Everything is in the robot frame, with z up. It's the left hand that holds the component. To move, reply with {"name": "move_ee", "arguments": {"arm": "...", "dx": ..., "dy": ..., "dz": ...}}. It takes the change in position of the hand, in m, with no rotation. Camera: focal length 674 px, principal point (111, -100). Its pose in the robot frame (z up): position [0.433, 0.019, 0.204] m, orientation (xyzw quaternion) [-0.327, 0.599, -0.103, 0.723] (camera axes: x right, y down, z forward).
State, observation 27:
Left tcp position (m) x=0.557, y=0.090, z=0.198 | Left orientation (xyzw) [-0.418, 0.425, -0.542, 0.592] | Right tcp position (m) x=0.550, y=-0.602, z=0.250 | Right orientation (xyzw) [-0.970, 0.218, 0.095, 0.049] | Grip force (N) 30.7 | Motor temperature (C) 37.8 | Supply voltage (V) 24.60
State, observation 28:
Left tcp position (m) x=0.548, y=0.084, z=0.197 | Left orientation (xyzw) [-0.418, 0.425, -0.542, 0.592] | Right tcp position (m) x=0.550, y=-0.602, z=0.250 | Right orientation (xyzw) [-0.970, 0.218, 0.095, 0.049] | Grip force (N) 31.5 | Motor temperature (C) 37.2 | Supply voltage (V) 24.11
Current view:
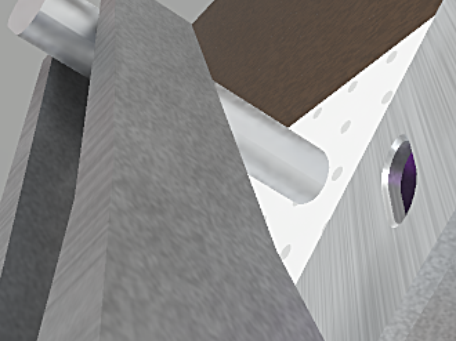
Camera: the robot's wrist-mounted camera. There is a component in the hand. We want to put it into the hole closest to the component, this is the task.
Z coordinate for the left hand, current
0.197
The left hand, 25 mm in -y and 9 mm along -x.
{"name": "move_ee", "arguments": {"arm": "left", "dx": -0.009, "dy": -0.025, "dz": 0.000}}
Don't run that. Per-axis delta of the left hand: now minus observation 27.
x=-0.009, y=-0.006, z=-0.001
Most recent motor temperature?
37.2 C
